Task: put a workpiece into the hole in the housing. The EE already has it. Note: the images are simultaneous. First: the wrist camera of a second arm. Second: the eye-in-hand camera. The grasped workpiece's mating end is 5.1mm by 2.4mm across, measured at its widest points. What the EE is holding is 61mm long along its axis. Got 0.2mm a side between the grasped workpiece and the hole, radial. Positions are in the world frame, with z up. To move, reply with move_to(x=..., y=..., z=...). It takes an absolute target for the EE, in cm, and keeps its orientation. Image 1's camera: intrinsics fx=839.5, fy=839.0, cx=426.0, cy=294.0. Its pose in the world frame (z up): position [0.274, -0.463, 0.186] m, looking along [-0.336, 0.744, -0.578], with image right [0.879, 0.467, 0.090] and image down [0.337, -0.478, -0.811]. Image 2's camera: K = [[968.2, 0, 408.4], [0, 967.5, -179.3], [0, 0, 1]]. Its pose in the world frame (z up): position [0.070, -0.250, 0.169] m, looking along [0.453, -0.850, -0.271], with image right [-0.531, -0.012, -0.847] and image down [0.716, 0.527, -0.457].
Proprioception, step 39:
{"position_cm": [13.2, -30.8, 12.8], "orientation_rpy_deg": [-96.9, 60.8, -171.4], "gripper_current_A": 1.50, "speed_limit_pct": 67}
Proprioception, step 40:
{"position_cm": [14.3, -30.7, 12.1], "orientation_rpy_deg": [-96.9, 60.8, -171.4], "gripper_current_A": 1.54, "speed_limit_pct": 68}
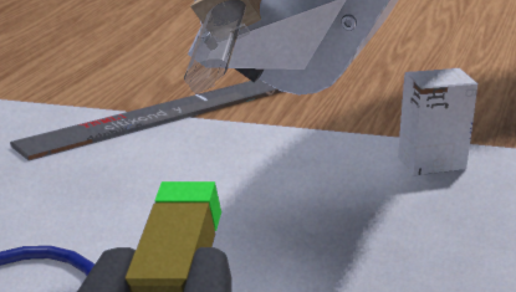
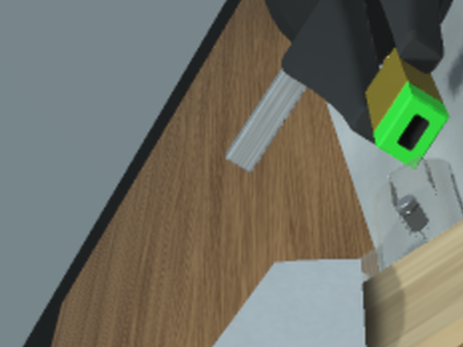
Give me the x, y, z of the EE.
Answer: [14.3, -30.7, 12.1]
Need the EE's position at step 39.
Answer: [13.2, -30.8, 12.8]
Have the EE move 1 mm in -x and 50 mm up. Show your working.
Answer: Now at [14.3, -30.7, 12.1]
Move by [-0.1, 0.0, 5.0]
x: 14.3 - 0.1 = 14.2
y: -30.7 + 0.0 = -30.7
z: 12.1 + 5.0 = 17.1
=> move_to(x=14.2, y=-30.7, z=17.1)
